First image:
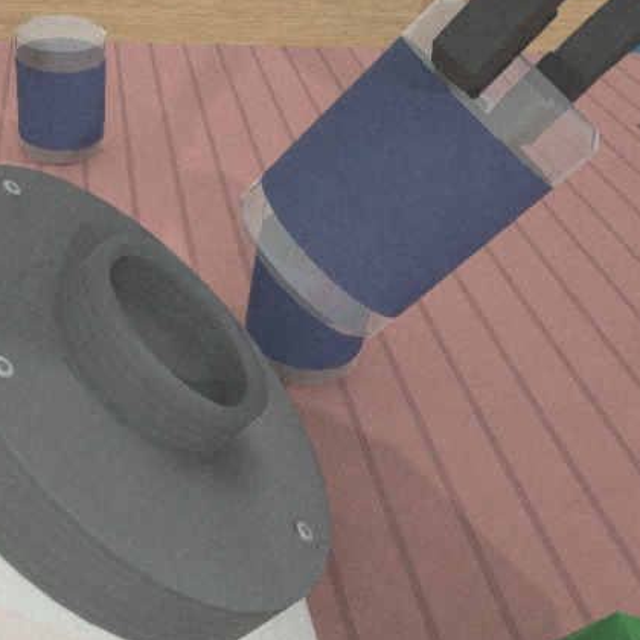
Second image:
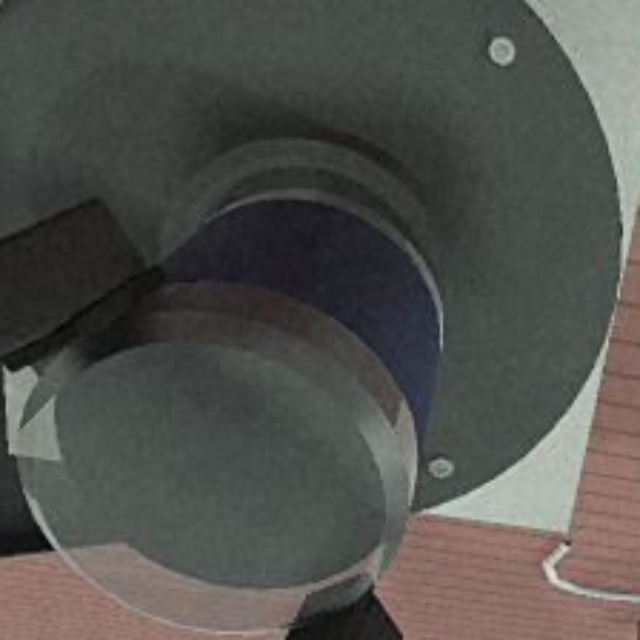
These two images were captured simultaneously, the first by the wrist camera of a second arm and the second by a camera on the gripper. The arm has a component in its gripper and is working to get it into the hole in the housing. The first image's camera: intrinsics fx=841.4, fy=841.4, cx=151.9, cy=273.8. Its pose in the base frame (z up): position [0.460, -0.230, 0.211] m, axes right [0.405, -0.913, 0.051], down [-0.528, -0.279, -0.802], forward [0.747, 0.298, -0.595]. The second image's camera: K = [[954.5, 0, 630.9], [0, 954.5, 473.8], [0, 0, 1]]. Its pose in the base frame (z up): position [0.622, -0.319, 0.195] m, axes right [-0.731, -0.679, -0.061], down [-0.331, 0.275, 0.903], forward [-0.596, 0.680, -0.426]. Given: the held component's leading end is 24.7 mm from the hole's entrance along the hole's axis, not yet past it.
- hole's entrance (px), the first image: (186, 322)
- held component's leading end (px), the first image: (302, 268)
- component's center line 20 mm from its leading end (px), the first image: (387, 191)
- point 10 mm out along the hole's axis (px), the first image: (223, 290)
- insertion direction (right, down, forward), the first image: [-0.67, 0.63, 0.39]
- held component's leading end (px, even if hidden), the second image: (315, 314)
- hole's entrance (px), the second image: (309, 287)
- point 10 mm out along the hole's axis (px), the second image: (295, 305)
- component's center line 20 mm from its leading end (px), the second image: (283, 373)
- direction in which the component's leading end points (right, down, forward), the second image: [-0.10, -0.48, 0.87]
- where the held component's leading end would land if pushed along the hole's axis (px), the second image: (347, 269)
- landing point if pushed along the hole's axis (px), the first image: (206, 351)
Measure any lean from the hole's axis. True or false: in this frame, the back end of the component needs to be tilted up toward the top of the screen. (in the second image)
True
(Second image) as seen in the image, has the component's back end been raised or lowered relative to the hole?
it's been lowered.
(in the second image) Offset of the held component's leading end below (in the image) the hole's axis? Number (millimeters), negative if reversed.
-2.8
